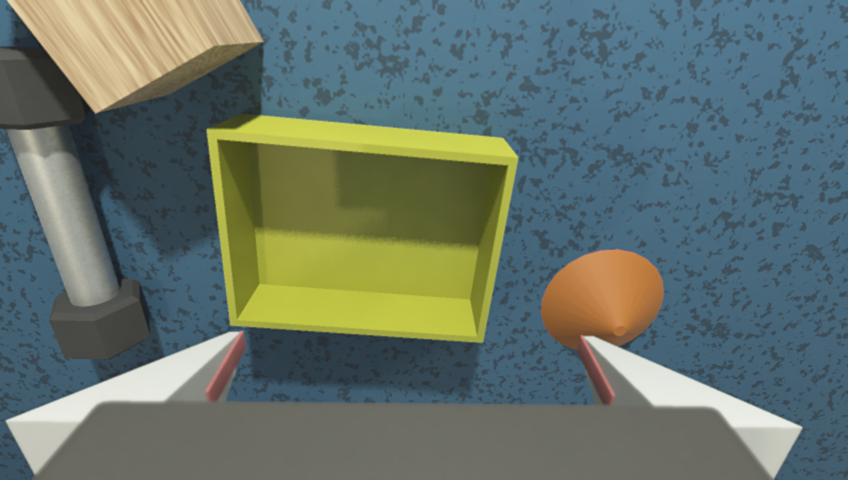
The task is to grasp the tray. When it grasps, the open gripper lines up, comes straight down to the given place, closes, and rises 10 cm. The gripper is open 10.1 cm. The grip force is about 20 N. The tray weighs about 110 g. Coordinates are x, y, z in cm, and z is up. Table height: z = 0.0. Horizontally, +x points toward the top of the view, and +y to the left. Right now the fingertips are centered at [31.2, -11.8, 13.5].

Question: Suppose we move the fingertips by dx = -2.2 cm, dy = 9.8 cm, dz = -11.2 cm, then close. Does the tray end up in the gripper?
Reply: Yes

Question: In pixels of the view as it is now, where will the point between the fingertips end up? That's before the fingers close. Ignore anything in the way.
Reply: [238, 243]
